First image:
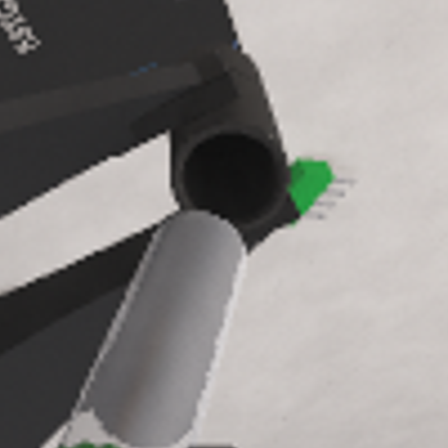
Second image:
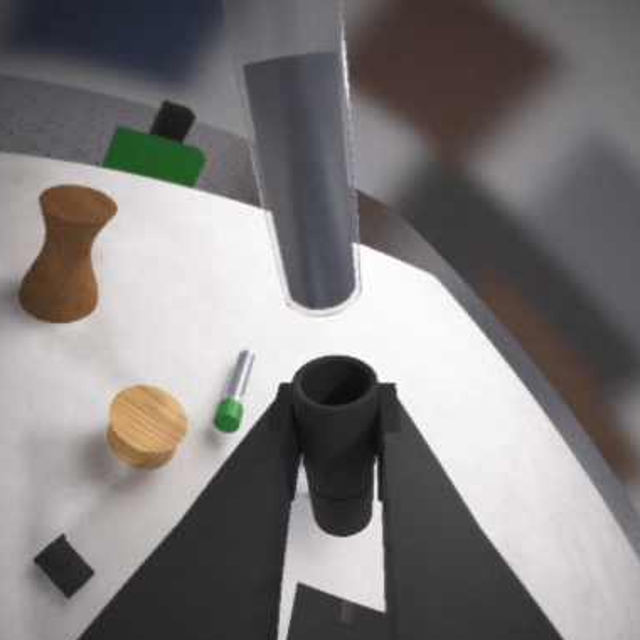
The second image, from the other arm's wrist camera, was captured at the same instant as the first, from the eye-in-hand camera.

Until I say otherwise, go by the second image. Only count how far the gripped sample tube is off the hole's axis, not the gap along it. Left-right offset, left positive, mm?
1.3 mm
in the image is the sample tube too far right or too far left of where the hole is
too far left
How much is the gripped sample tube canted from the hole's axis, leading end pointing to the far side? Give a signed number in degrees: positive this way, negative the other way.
9.9
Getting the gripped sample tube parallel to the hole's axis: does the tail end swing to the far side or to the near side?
Far side
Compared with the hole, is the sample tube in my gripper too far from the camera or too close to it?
It's too close to the camera.
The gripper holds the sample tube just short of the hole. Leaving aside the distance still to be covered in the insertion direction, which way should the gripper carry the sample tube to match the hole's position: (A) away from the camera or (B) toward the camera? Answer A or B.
A
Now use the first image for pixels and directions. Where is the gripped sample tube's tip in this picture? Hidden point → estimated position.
(199, 252)
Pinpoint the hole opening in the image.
(230, 178)
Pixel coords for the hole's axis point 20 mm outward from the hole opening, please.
(237, 225)
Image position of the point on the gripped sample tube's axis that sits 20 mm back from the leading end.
(175, 317)
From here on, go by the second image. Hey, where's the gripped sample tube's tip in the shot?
(323, 294)
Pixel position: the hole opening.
(334, 379)
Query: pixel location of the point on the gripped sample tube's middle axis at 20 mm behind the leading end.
(308, 193)
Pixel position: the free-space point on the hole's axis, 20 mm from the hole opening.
(330, 303)
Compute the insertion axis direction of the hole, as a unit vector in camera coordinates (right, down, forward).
[0.00, 0.73, 0.68]
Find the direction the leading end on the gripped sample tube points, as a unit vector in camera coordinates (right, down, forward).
[0.06, 0.59, 0.80]
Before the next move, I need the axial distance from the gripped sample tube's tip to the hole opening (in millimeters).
25.3
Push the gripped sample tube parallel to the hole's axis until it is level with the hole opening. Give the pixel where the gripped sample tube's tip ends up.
(329, 397)
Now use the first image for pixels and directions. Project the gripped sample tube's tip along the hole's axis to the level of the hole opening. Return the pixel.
(194, 190)
